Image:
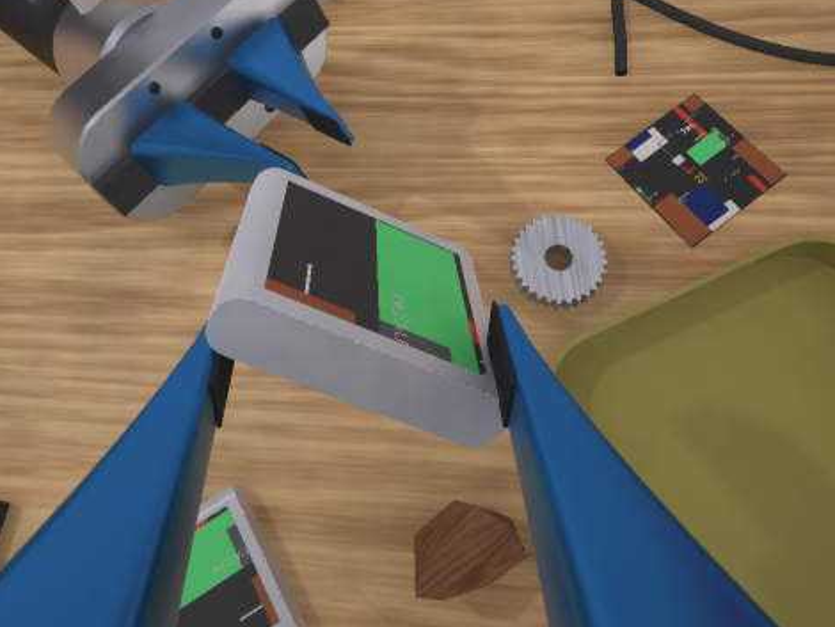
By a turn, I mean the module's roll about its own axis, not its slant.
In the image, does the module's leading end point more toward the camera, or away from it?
Away
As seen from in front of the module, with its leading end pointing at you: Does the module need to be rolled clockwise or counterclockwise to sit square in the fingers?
Clockwise
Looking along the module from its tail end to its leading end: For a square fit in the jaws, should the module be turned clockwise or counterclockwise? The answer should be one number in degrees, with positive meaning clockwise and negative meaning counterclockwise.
-26
